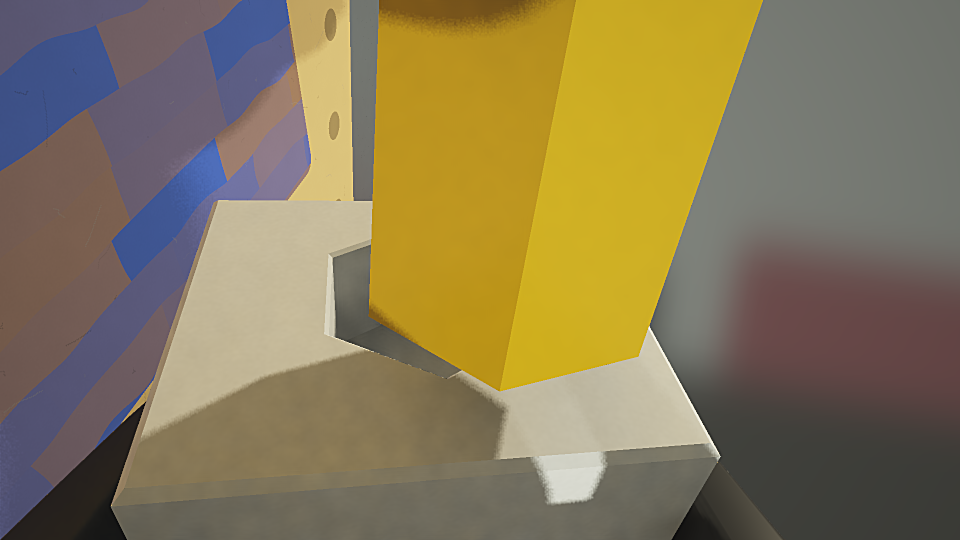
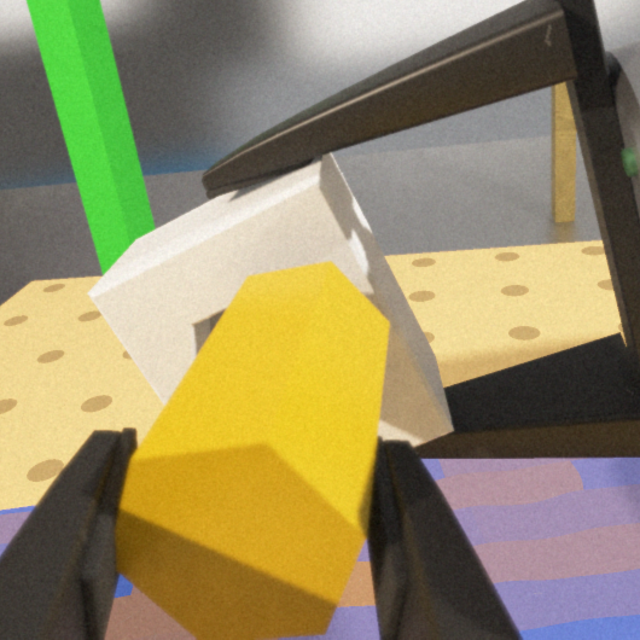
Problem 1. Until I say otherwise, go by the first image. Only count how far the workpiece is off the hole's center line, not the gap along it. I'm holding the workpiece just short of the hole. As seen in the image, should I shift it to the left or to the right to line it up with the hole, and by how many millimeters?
To the left, 8.8 mm
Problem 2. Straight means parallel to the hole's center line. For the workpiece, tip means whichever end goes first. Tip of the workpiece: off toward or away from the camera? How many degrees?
Toward, 5°
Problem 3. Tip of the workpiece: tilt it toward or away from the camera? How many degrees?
Away, 5°
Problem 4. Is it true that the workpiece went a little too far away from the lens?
No
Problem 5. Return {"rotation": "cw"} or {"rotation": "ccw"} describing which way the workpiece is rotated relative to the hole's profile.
{"rotation": "cw"}
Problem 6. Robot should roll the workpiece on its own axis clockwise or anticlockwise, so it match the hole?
anticlockwise
